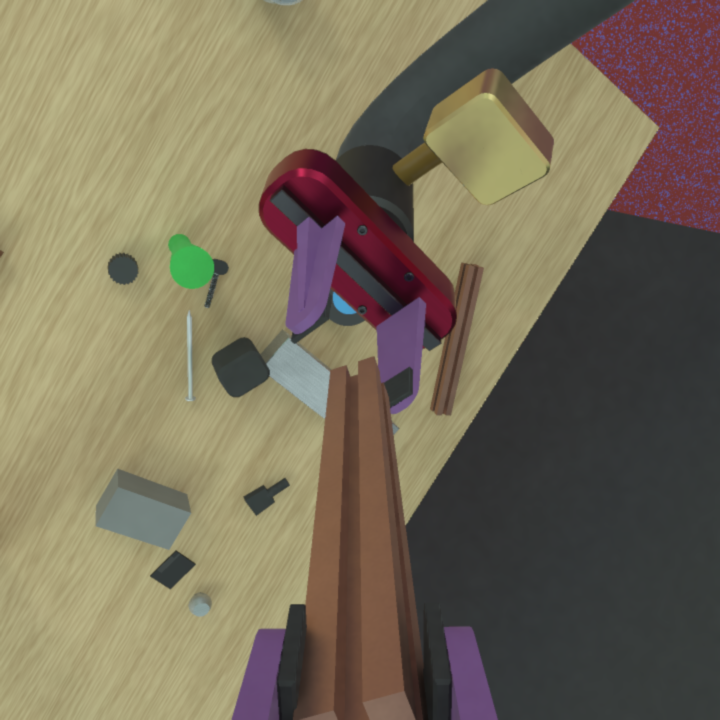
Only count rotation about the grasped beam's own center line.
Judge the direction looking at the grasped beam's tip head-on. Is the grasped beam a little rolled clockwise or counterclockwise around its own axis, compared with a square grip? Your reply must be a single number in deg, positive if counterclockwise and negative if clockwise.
-17
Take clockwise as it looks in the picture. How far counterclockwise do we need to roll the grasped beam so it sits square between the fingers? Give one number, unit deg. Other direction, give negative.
-17
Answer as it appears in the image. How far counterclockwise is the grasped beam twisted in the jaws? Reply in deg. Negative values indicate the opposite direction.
17
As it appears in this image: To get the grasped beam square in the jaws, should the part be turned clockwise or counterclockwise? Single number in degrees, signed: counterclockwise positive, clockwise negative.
-17
